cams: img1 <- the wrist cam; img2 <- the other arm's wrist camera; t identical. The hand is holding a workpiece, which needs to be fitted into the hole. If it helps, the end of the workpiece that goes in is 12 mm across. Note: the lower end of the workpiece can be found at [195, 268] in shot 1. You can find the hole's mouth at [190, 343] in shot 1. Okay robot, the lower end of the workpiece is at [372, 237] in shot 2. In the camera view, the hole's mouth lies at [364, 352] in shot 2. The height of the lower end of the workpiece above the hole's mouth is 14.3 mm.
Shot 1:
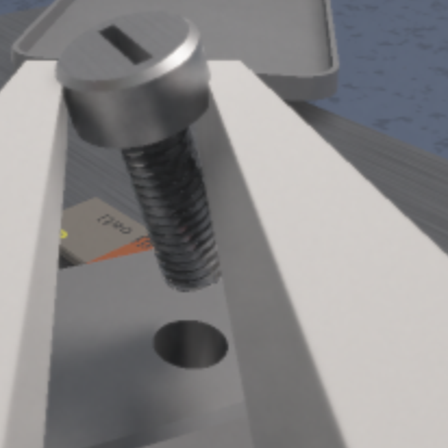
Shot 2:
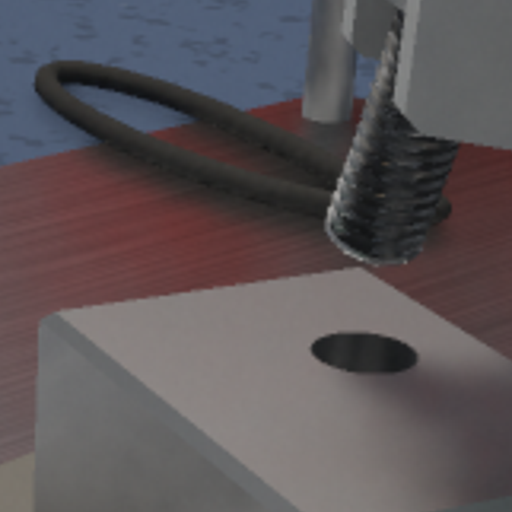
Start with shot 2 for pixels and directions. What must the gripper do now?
Swing the workpiece's rear end 12° to the left and 14° away from the viewer, pivoting on its bottom. Move the workpiece 0.6 mm to the right and 0.5 mm toward the viewer. Then slide it straight in.
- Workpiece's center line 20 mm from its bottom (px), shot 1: [165, 173]
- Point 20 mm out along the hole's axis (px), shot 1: [193, 240]
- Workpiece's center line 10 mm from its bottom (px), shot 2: [397, 166]
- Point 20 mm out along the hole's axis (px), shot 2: [382, 192]
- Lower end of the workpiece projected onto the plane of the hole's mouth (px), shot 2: [359, 350]
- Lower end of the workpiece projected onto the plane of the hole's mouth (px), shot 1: [193, 341]
